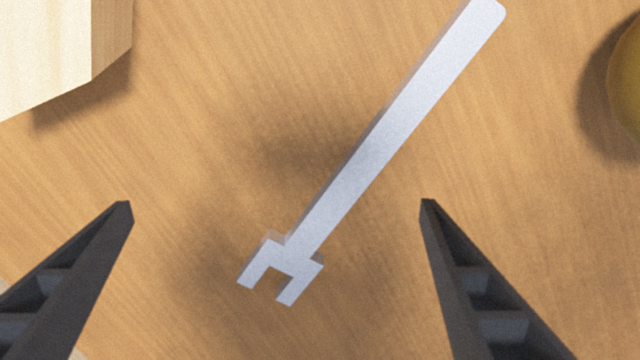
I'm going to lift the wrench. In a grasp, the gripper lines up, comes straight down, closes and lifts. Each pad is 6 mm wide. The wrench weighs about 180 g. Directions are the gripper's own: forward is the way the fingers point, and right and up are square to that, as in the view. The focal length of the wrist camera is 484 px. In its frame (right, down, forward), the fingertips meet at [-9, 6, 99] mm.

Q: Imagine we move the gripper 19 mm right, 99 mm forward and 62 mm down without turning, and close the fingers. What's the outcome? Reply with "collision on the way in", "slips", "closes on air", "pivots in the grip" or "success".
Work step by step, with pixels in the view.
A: Open fingertips: [277, 200] and [410, 199]
Their height above the table: 10 mm
Way in: clear.
Between the pads: nothing. They close 2 mm short of it.
Answer: closes on air
